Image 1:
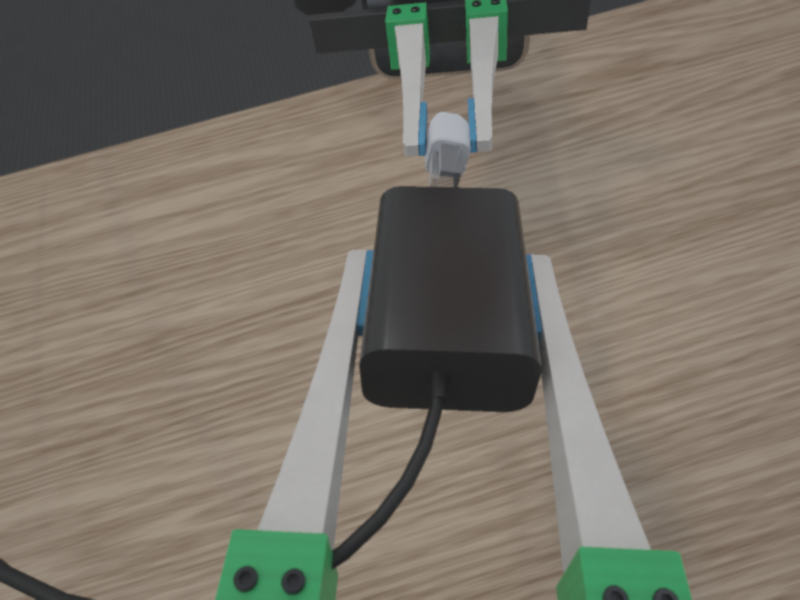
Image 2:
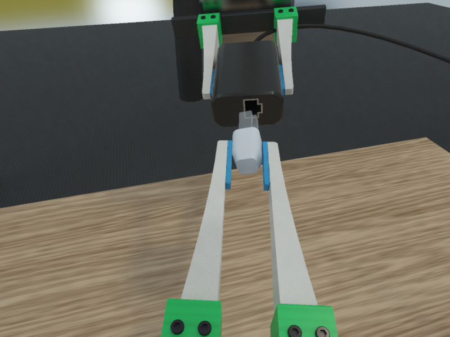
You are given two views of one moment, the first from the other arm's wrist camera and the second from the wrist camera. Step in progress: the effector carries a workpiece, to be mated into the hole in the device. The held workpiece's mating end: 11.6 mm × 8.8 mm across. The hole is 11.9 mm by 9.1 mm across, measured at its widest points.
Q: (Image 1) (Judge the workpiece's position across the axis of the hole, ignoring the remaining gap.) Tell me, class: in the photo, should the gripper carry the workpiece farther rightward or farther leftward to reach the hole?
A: It should carry it farther leftward.

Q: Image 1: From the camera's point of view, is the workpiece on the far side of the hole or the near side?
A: The near side
